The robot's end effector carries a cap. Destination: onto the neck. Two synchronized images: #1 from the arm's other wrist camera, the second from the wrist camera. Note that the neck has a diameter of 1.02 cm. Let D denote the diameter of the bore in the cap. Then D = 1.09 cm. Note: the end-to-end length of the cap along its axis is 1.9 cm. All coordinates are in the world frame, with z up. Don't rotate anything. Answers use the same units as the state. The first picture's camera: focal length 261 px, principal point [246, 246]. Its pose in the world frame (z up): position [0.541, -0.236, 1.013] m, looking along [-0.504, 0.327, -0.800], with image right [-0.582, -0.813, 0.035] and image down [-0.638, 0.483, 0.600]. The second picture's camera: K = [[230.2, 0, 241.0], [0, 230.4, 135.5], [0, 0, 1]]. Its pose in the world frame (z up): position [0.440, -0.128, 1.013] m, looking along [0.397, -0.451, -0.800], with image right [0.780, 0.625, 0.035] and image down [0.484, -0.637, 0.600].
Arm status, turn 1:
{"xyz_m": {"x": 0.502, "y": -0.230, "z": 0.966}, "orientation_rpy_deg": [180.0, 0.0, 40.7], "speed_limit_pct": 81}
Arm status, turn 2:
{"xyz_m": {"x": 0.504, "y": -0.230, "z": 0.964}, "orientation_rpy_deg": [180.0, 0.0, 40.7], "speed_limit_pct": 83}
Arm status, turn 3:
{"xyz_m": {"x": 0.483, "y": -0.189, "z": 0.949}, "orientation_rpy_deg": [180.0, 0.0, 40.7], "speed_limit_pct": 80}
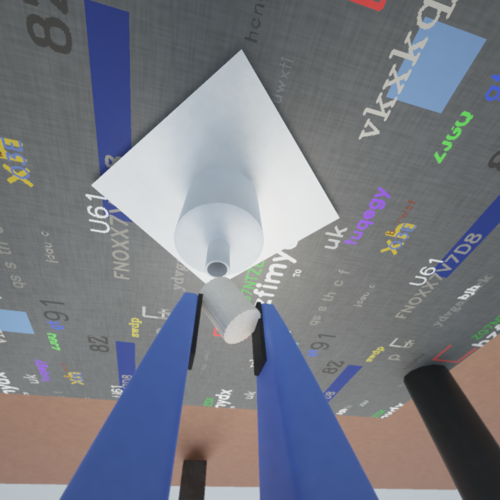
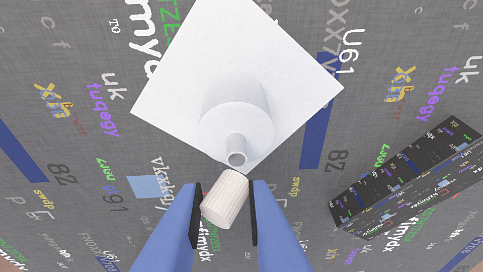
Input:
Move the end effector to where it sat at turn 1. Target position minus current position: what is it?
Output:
{"x": 0.019, "y": -0.041, "z": 0.017}
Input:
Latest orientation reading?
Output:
[180.0, 0.0, 40.7]
